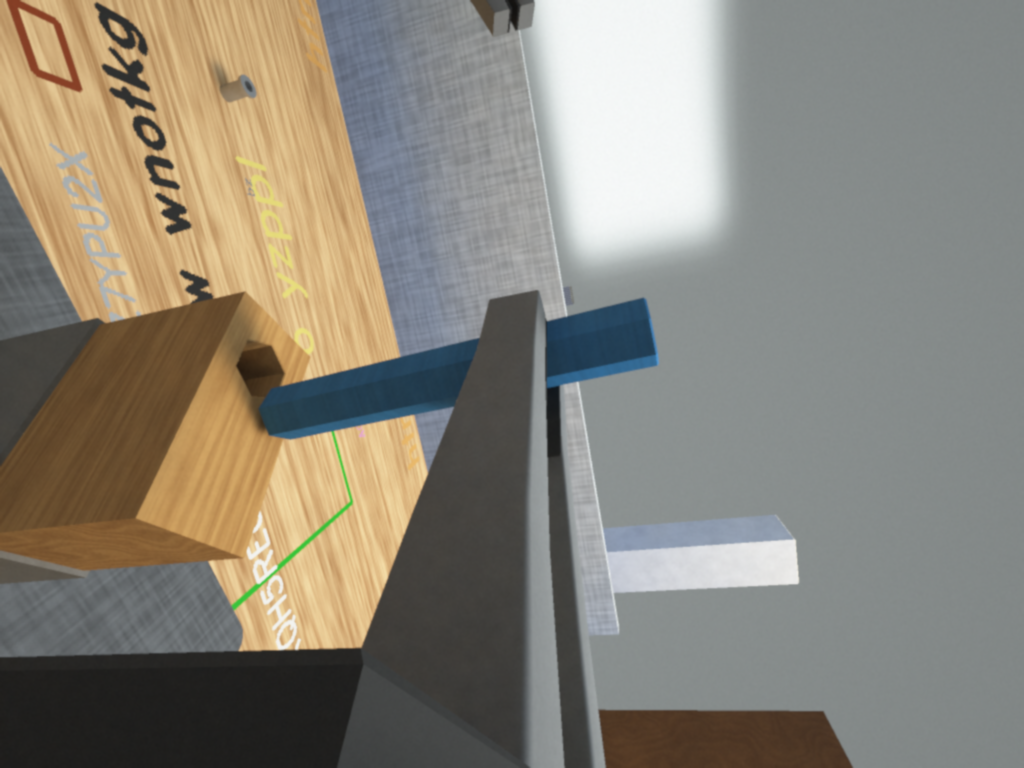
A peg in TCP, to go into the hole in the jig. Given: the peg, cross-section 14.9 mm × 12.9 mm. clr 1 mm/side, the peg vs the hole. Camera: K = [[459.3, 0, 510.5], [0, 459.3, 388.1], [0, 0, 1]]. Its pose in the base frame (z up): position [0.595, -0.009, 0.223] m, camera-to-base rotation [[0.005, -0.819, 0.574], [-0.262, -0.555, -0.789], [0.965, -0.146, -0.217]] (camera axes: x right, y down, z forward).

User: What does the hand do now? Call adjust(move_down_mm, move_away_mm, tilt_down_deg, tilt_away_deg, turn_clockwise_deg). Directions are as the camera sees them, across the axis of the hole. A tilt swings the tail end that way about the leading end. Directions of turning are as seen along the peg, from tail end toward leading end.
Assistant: adjust(-12.7, 0.1, 3, 3, -11)
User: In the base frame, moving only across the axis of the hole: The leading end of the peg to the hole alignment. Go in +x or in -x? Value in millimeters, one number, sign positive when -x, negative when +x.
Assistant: -9.7
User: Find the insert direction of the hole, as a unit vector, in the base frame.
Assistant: [0.00, 0.00, -1.00]
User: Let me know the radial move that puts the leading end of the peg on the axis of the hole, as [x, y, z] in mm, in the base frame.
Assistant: [9.7, 8.2, 0.0]
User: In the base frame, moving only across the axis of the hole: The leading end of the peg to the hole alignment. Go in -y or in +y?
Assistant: +y
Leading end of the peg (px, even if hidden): [279, 414]
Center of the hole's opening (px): [262, 369]
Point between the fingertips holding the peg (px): [529, 348]
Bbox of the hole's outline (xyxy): [238, 340, 284, 397]
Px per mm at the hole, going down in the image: 3.7
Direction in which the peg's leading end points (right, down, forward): [-0.94, 0.19, 0.28]
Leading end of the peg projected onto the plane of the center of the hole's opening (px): [272, 415]
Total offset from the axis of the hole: 12.7 mm
